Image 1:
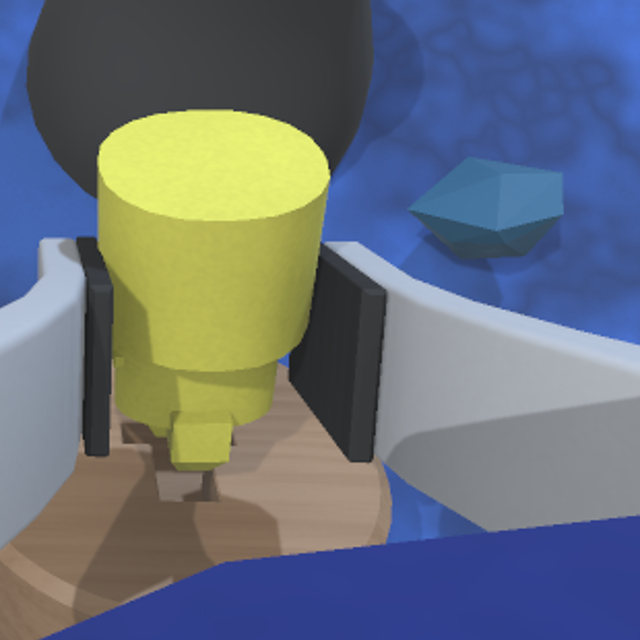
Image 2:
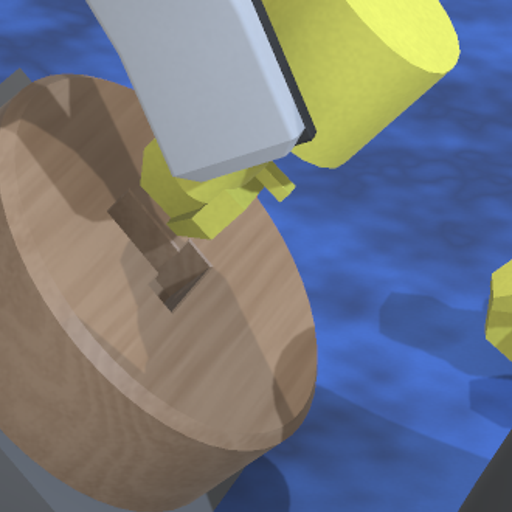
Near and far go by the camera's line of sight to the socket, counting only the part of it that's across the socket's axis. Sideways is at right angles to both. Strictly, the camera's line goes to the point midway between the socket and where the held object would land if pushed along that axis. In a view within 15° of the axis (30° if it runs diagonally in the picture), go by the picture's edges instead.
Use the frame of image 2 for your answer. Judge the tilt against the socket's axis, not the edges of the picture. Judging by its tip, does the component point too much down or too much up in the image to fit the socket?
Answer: down
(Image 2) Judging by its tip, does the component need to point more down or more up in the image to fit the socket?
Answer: up
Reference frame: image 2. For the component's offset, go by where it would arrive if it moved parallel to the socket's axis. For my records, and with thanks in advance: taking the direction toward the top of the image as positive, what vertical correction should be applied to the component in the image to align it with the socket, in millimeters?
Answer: -4 mm
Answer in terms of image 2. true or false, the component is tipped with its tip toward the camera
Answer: true
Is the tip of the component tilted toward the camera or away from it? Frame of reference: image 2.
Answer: toward
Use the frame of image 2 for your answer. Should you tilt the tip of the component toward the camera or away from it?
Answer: away
